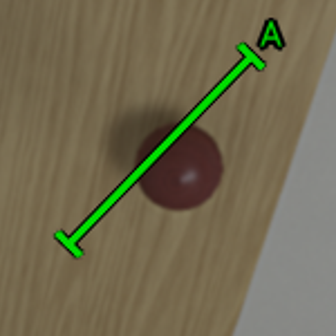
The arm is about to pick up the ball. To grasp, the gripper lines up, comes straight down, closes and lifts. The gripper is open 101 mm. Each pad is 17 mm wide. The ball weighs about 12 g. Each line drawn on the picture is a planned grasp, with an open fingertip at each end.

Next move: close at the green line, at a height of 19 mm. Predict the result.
It's held firmly, and lifts cleanly.
